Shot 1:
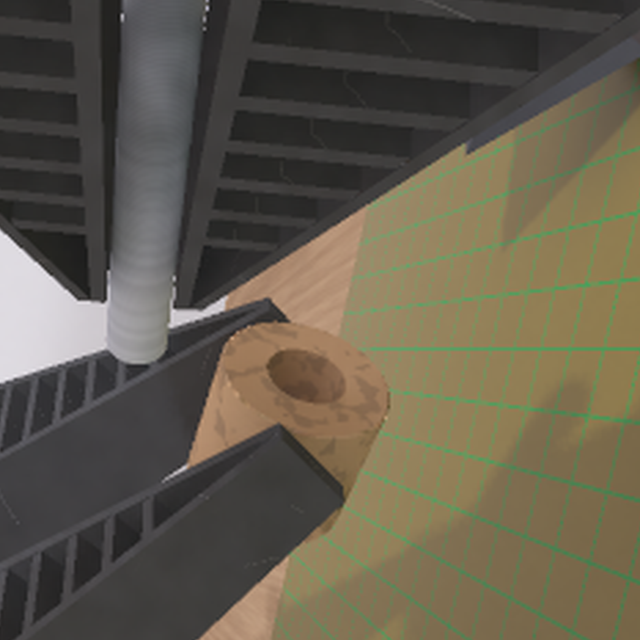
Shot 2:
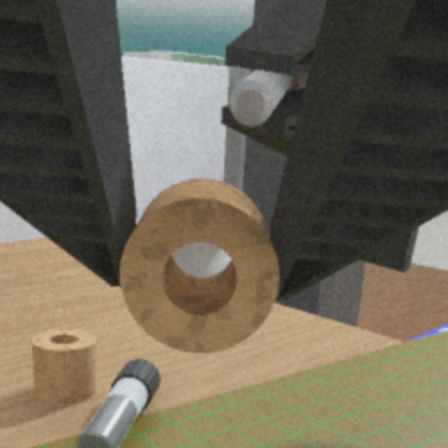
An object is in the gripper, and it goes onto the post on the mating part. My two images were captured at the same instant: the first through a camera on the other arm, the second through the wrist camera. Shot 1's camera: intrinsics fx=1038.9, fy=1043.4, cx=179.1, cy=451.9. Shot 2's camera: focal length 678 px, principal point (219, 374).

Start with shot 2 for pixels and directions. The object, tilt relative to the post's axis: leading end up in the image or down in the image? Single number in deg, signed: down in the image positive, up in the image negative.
6
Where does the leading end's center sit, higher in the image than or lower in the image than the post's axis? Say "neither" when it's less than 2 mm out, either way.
Lower
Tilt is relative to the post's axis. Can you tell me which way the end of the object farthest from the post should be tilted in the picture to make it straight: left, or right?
Left
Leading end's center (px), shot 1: (306, 375)
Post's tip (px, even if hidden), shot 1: (136, 348)
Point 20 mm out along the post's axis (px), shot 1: (127, 450)
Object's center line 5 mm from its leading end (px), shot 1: (295, 404)
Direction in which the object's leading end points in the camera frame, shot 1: [0.21, -0.71, -0.68]
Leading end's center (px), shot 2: (202, 246)
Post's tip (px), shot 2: (250, 104)
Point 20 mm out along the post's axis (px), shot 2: (230, 126)
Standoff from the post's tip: 7.9 mm
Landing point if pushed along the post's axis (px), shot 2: (210, 232)
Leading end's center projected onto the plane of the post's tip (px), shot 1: (319, 333)
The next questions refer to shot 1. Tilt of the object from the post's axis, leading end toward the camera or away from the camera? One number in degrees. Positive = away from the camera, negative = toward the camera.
11
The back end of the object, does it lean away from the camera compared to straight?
No
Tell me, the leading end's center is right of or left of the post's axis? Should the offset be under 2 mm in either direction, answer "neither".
Right
